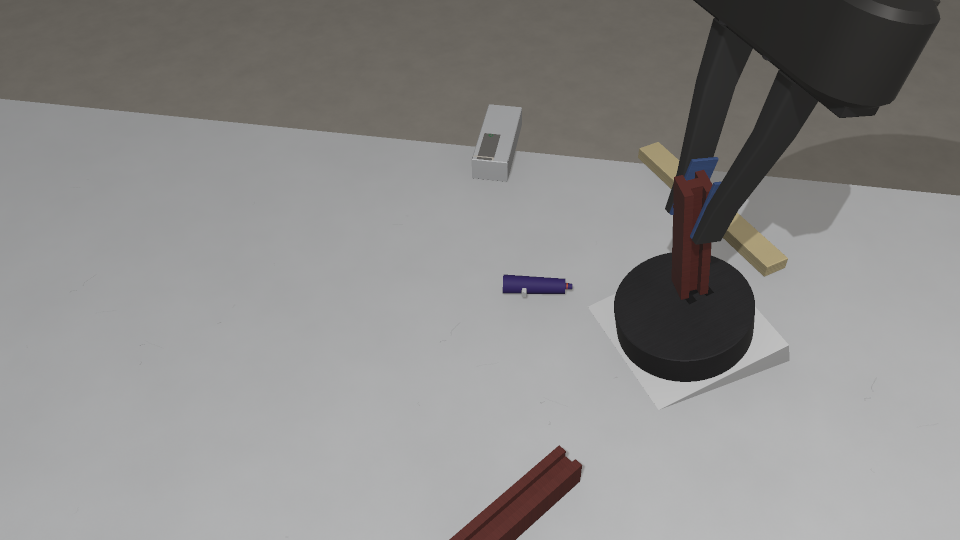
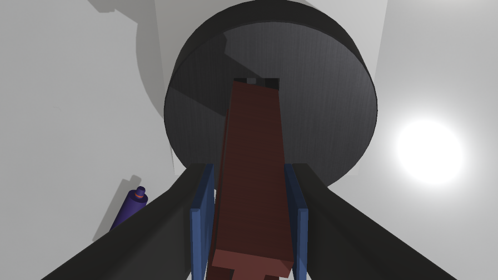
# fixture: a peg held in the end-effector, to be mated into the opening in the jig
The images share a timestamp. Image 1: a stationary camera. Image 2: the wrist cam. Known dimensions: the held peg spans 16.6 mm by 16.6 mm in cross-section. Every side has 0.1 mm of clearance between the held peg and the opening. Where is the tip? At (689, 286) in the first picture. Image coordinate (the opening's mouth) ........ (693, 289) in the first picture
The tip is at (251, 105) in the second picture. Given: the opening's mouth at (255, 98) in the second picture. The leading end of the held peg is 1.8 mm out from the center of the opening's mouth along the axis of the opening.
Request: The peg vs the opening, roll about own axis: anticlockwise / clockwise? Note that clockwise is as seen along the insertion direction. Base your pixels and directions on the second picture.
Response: clockwise
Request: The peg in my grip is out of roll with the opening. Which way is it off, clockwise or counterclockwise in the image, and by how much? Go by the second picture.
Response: Clockwise, by 12°.
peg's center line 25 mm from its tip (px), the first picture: (690, 258)
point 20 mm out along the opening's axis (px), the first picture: (693, 267)
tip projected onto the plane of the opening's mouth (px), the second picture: (251, 102)
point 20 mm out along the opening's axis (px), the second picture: (256, 128)
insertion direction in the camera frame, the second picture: [0.00, -0.57, 0.82]
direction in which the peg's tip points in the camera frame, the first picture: [0.15, 0.66, 0.73]
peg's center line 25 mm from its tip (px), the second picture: (250, 140)
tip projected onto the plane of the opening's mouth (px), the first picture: (689, 288)
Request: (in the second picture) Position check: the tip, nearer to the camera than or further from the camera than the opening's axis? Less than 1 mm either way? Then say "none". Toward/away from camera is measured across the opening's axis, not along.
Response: further
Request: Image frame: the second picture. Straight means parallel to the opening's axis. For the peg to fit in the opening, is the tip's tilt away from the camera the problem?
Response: Yes
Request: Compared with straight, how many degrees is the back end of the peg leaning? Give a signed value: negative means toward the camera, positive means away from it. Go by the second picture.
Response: -3°
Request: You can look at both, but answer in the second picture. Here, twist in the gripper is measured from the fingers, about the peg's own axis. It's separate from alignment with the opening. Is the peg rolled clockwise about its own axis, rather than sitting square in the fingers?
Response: yes
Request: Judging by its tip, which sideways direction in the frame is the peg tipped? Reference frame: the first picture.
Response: Left
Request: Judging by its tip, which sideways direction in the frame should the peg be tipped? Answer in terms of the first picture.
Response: Right
